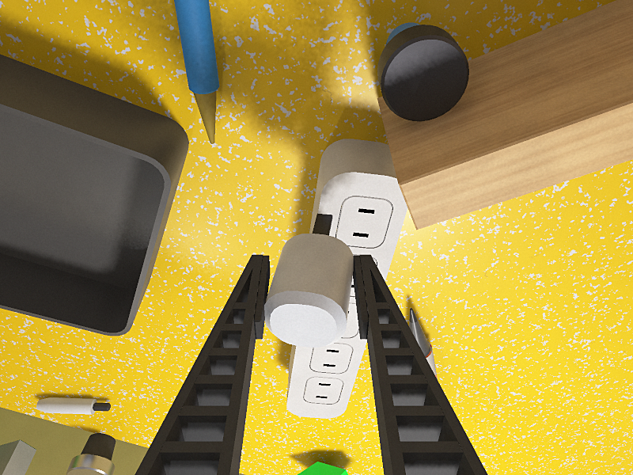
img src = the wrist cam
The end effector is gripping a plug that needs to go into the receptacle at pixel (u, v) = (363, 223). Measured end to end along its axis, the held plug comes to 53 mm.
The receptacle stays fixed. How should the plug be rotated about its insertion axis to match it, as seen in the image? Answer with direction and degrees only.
clockwise 7 degrees

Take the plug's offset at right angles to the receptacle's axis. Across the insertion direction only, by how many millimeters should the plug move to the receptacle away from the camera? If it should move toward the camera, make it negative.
+4.8 mm

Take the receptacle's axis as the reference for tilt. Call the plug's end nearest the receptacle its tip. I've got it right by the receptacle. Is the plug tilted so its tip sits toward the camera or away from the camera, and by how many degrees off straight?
Tip away from the camera, 2°

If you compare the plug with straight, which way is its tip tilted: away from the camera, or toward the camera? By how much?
Away from the camera, 2 degrees

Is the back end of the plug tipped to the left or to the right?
left

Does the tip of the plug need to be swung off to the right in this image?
No.

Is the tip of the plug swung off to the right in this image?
Yes.

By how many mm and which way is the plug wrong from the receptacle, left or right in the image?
16.2 mm left

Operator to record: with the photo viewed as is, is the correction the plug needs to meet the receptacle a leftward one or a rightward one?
Rightward
